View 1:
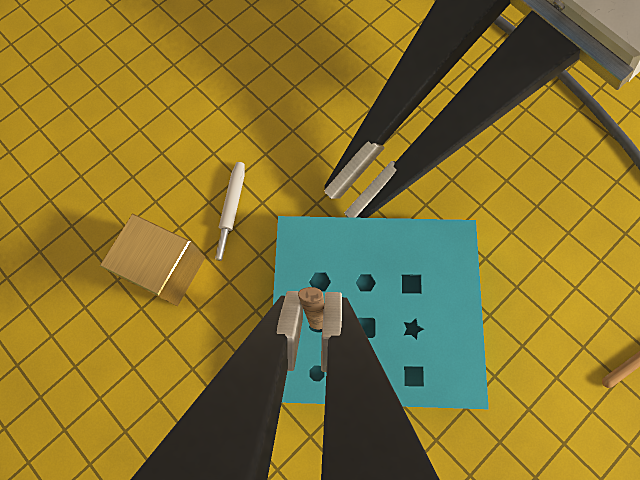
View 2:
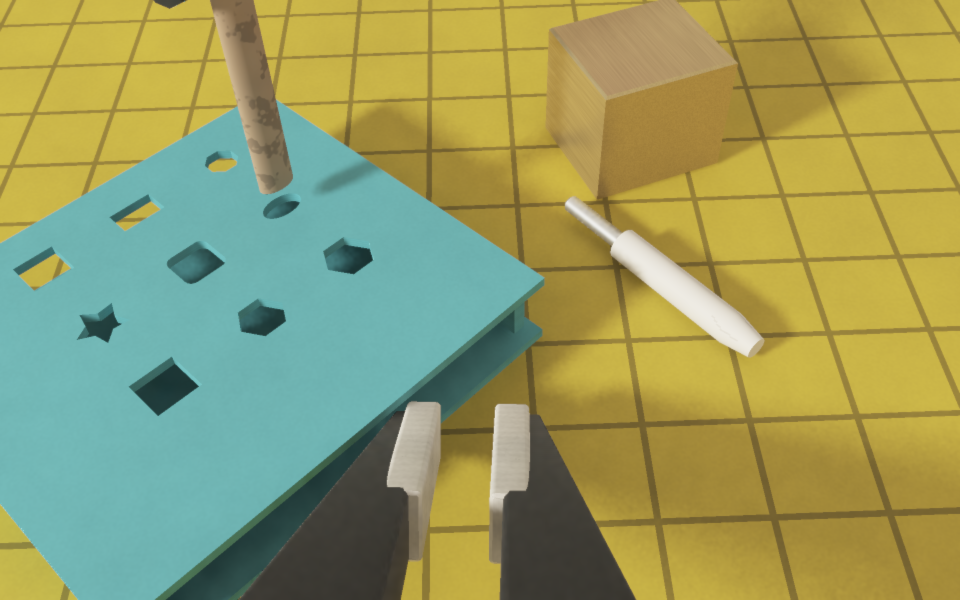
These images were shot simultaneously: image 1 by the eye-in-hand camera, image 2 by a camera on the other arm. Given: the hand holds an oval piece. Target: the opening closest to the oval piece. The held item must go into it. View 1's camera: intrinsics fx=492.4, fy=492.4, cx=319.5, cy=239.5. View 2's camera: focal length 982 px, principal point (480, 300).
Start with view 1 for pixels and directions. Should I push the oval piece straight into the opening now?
Yes. It's lined up and straight, so guide it straight in.
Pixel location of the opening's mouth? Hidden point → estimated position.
(318, 326)
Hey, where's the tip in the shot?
(318, 324)
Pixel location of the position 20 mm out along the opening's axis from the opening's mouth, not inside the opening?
(317, 320)
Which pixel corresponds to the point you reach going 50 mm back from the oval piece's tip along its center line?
(313, 307)
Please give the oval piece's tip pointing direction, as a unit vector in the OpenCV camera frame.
[0.03, 0.29, 0.96]
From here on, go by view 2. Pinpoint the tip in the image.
(276, 184)
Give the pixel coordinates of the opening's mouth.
(281, 205)
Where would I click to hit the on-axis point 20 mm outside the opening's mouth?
(264, 133)
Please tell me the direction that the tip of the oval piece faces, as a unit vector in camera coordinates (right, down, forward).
[0.03, 0.66, 0.75]
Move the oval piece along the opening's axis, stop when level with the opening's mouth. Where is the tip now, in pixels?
(282, 206)
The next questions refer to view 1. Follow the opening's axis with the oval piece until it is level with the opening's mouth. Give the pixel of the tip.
(318, 326)
